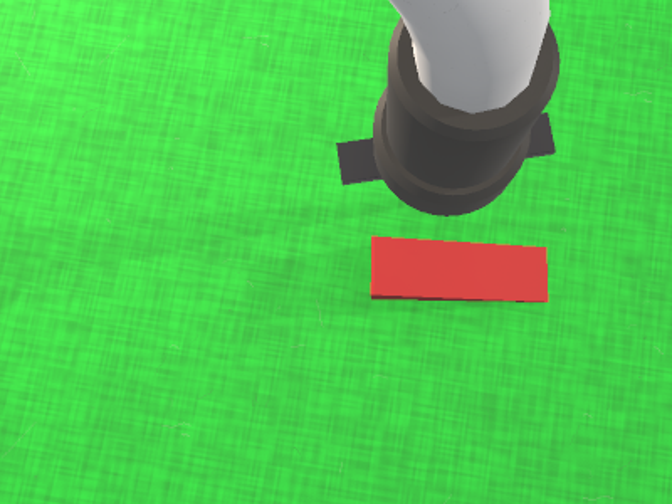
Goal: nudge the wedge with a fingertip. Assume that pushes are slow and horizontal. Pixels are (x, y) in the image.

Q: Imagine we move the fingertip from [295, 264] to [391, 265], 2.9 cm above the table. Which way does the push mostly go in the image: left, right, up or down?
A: right

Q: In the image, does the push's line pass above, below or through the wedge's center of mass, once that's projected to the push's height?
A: Through it

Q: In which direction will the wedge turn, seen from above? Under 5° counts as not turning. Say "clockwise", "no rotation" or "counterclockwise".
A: no rotation
